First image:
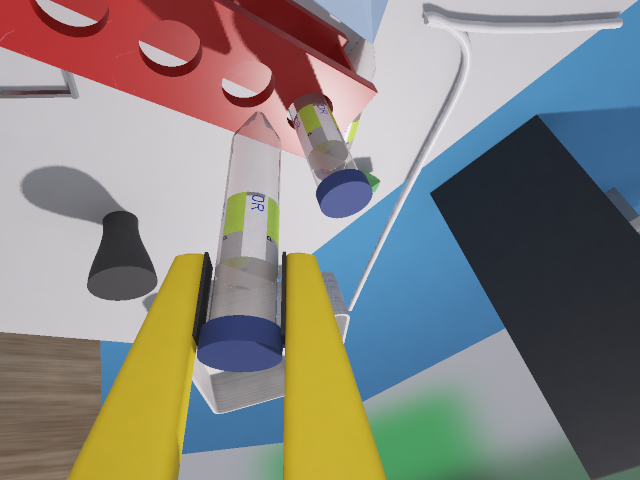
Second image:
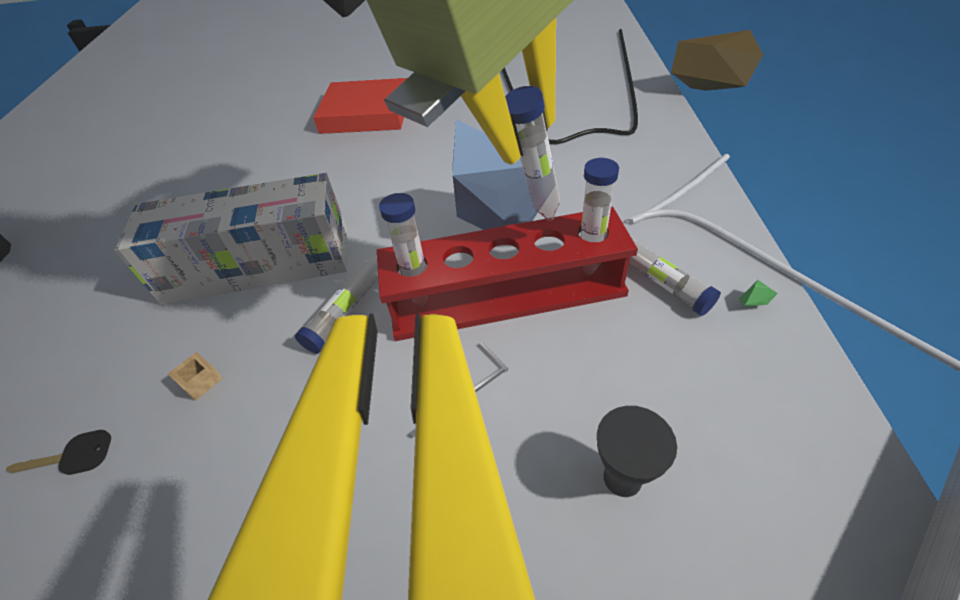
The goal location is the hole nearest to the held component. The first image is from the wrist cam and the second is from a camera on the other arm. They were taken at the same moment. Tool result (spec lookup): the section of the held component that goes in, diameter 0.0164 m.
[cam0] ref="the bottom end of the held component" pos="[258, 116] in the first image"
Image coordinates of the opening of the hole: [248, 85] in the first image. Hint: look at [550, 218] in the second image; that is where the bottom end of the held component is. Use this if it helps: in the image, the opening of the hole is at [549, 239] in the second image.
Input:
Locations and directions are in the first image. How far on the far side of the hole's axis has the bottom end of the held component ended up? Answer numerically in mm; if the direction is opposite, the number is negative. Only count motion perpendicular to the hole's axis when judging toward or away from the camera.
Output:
0.1

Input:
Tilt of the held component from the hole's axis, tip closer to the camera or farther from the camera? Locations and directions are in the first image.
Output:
Farther

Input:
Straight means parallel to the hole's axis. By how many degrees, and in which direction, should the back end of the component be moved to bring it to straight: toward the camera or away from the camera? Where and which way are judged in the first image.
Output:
4°, away from the camera

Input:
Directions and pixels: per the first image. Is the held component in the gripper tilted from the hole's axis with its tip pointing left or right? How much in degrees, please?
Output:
Right, 14 deg

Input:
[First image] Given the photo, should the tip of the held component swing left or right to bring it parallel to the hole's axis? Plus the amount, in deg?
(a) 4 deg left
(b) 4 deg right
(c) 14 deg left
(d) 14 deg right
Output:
c
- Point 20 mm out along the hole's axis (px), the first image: [259, 119]
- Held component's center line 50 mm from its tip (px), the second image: [536, 158]
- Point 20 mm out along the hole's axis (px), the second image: [549, 215]
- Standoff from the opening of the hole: 17.9 mm
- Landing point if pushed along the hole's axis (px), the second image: [549, 239]
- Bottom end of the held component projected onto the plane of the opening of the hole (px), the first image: [249, 85]
